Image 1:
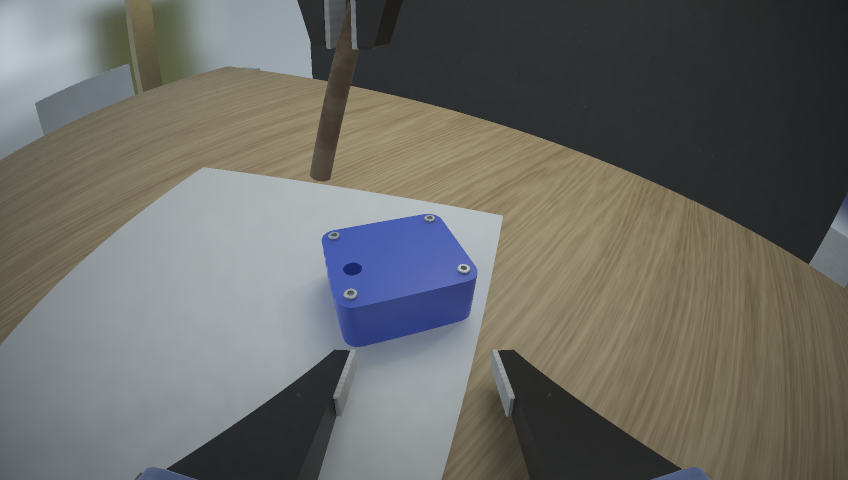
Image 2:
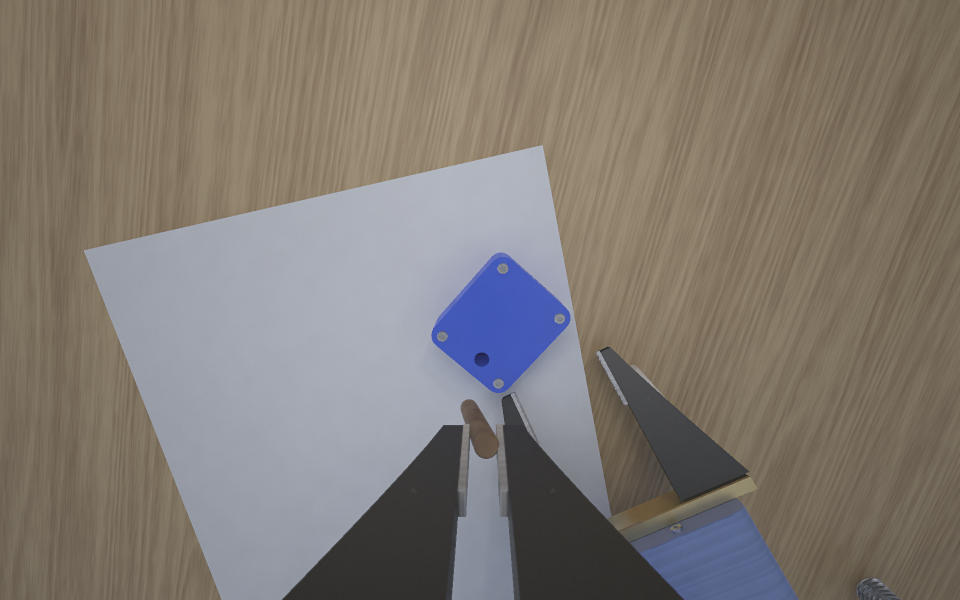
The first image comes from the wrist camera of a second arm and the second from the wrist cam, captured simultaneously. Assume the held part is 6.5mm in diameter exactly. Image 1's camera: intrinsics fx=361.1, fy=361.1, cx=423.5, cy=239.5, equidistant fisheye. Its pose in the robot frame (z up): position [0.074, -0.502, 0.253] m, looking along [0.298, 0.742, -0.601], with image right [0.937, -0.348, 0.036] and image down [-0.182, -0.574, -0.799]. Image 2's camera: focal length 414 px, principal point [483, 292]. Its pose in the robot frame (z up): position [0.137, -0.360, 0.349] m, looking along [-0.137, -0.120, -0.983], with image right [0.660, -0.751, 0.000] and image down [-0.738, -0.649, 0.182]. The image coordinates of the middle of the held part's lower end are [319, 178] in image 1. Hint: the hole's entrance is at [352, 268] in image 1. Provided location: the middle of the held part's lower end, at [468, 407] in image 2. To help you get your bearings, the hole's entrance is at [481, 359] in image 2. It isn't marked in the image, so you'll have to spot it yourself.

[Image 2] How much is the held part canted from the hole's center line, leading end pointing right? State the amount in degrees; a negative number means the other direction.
-6

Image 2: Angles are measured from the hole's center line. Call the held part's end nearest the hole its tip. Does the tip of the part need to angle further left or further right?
Further right

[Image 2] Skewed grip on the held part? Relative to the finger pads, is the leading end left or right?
left

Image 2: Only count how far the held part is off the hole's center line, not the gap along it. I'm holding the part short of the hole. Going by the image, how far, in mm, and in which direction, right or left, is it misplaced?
4.5 mm, left

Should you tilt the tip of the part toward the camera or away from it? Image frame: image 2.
toward

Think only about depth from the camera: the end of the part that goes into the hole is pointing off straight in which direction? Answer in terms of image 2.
Away from the camera

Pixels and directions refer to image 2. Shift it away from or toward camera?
Toward

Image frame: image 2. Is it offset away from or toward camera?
Away

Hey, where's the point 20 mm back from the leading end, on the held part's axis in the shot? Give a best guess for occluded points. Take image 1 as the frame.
[332, 113]

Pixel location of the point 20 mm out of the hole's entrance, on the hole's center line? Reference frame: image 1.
[347, 223]

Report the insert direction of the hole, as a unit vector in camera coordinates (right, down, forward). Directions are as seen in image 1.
[-0.04, 0.80, 0.60]

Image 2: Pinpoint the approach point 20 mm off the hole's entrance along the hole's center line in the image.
[481, 375]

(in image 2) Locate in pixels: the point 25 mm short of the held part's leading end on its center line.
[475, 422]

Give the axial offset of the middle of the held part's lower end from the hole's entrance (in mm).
38.4 mm

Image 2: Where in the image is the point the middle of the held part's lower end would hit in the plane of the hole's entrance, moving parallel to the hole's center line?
[471, 370]

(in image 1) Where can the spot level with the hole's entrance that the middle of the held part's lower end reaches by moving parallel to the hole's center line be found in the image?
[333, 272]
